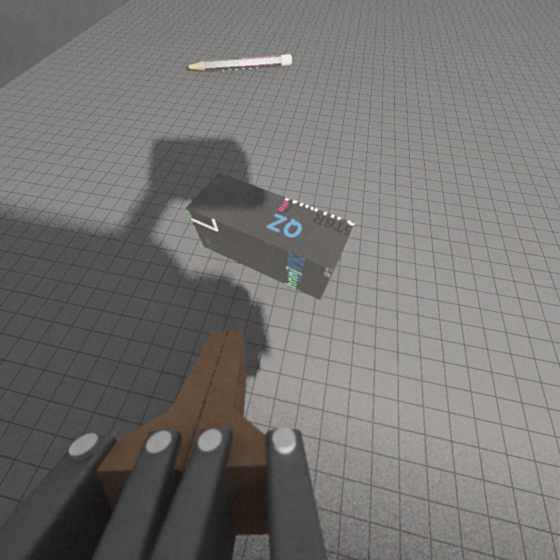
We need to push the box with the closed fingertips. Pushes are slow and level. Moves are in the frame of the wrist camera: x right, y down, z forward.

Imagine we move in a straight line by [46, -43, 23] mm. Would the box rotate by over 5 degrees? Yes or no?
Yes

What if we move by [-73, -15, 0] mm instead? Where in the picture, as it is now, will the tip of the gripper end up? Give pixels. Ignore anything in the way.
[49, 318]

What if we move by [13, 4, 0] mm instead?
[262, 365]
